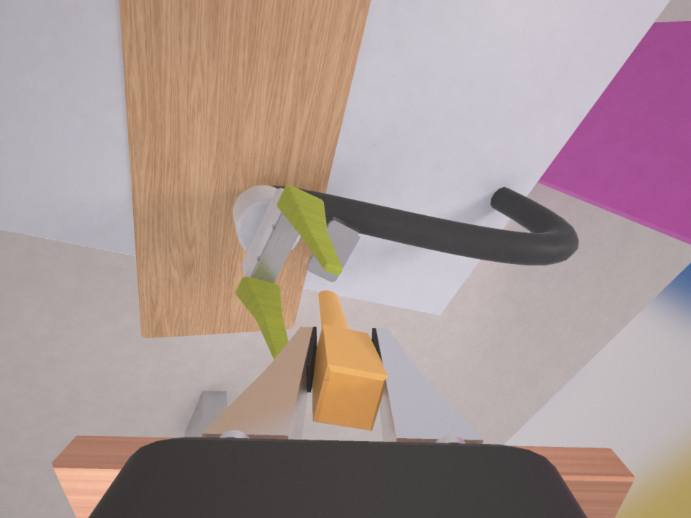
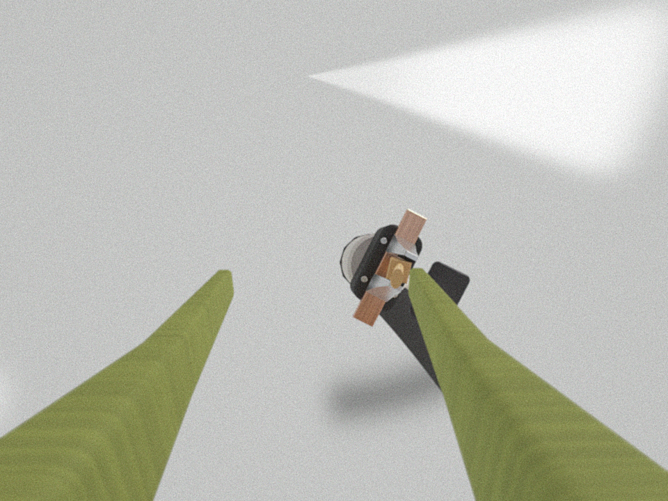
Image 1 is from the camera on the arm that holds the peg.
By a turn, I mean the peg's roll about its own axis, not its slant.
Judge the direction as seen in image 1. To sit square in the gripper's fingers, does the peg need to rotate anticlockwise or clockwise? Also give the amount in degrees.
Anticlockwise, 13°

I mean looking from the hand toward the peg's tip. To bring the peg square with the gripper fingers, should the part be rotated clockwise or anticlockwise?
Anticlockwise

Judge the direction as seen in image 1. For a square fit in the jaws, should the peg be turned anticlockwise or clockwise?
Anticlockwise
